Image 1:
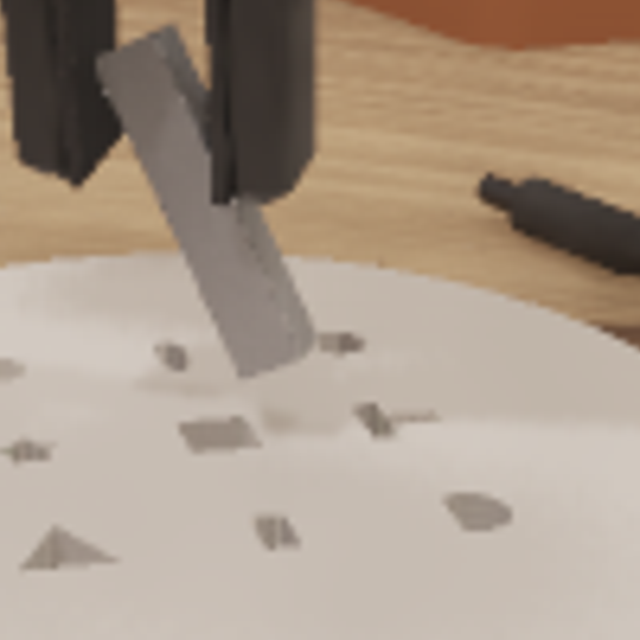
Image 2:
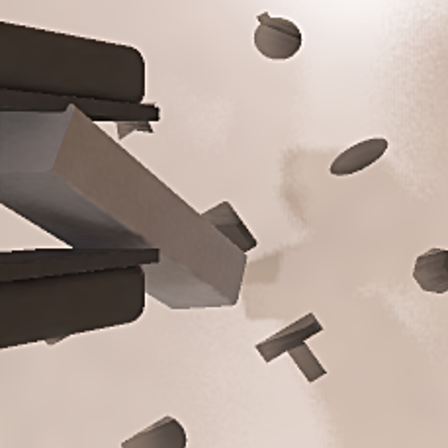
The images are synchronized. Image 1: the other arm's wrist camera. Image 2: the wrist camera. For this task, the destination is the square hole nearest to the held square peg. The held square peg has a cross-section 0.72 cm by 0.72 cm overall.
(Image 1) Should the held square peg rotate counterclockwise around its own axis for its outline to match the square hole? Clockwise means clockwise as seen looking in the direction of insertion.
yes
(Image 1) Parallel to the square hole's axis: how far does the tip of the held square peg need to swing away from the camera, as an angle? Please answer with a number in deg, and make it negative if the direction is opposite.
11
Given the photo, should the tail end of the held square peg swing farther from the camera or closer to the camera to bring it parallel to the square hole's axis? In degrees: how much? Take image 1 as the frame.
closer, 11°
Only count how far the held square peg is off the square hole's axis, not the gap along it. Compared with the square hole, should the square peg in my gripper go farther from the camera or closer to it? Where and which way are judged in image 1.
It should go closer to the camera.
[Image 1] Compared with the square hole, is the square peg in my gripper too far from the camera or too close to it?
It's too far from the camera.
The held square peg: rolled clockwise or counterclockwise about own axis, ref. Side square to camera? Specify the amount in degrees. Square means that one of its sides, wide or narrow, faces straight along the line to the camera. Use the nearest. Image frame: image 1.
Can't tell exactly from this view: probably between 35° clockwise and 7° counterclockwise. A closer look or another angle would help.
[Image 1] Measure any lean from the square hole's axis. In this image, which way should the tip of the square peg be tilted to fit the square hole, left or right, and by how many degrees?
Left, 26 degrees
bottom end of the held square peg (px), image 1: (280,359)
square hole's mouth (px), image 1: (218,434)
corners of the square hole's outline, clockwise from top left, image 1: (174,422), (244,416), (263,447), (191,453)
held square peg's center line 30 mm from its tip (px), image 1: (154,86)
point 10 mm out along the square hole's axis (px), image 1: (220,343)
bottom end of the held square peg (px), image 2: (209,280)
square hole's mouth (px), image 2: (217,236)
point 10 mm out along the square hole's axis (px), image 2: (168,241)
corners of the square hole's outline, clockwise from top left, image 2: (174,229), (227,199), (259,244), (207,274)
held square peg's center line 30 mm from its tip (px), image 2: (52,165)
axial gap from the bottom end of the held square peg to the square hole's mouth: 7.8 mm
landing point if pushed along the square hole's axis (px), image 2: (244,274)
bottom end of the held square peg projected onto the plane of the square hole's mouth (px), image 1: (277,429)
